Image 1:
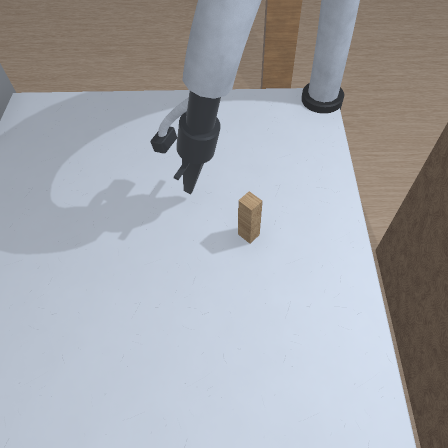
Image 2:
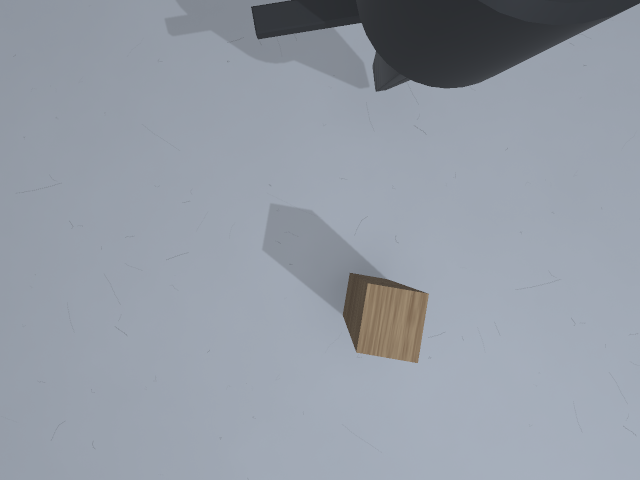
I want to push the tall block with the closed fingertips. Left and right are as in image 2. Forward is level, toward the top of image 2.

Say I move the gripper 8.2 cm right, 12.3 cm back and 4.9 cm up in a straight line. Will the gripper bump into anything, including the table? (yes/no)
no
